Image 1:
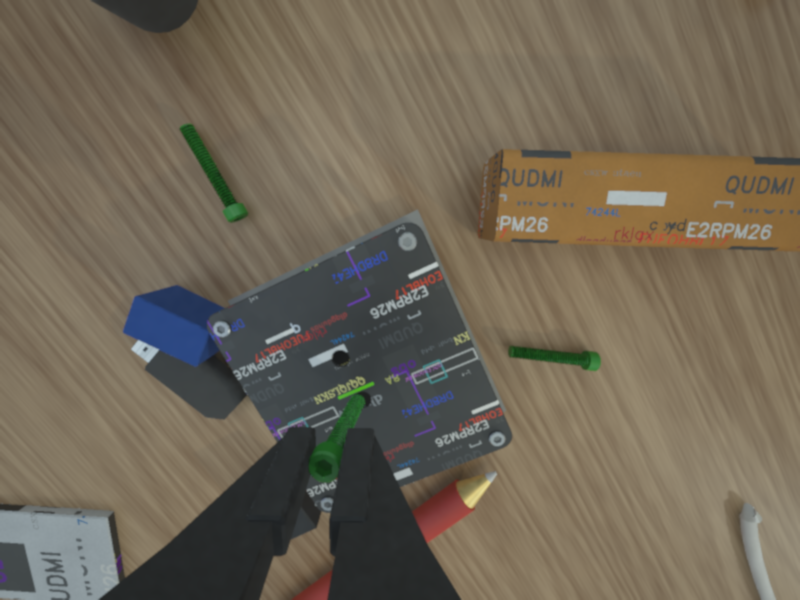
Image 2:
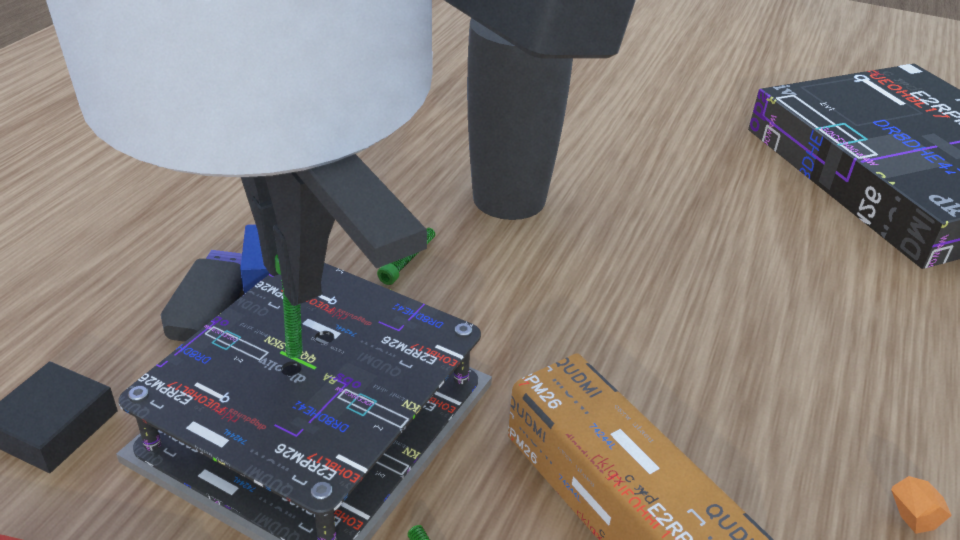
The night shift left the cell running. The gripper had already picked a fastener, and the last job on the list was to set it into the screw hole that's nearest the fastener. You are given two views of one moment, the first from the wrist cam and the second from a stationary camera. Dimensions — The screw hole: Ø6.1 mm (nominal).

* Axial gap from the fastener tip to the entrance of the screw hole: 4 mm
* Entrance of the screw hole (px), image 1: (362, 399)
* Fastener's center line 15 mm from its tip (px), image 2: (292, 312)
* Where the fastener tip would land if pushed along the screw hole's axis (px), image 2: (295, 363)
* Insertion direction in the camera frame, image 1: [0.02, -0.23, 0.97]
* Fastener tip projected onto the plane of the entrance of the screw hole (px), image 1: (359, 394)
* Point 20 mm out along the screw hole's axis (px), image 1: (353, 437)
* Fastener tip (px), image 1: (357, 401)

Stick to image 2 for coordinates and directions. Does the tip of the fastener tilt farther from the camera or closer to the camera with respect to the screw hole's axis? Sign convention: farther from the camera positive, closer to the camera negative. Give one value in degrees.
-6

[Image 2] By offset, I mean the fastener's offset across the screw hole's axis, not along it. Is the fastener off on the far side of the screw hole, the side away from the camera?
Yes

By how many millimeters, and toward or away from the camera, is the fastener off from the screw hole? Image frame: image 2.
2 mm away from the camera.
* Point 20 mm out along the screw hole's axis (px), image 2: (284, 318)

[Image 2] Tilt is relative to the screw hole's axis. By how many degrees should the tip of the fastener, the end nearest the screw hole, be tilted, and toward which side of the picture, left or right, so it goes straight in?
3° to the right

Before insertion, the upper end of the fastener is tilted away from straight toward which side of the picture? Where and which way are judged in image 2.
Right
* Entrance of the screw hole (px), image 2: (291, 368)
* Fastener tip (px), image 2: (294, 353)
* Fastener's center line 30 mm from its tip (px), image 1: (329, 457)
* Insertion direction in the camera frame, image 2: [-0.04, 0.78, 0.62]

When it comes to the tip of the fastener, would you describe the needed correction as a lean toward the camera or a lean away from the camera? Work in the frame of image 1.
Toward

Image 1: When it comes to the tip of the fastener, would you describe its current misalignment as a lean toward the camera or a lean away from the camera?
Away
